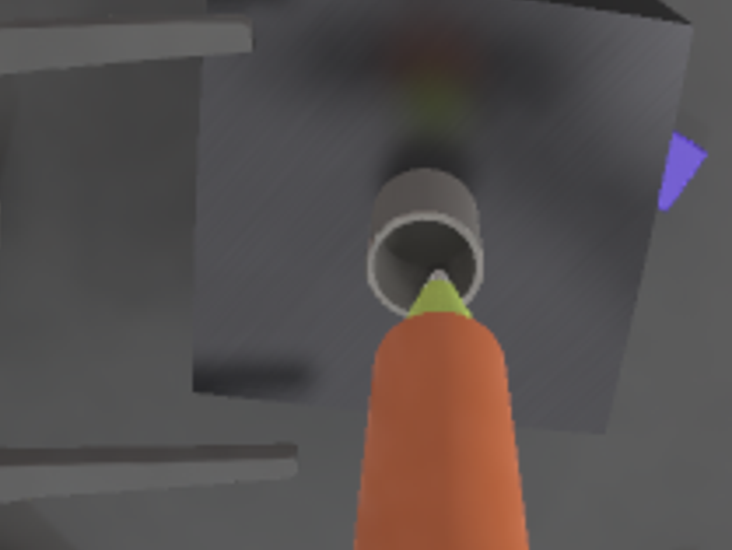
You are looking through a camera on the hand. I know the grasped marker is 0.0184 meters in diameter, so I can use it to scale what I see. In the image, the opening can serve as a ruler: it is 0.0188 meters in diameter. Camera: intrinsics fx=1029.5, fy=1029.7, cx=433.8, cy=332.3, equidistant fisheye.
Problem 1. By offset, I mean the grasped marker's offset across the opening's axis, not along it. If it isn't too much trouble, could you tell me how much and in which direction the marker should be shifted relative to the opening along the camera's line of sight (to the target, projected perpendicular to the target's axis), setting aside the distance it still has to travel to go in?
3.9 mm away from the camera
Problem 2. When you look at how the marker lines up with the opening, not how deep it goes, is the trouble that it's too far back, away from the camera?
No
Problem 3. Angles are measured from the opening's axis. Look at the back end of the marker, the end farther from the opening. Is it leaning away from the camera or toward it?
Toward it
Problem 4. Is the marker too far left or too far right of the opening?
right
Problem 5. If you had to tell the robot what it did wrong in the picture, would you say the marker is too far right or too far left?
I'd say it's too far right.
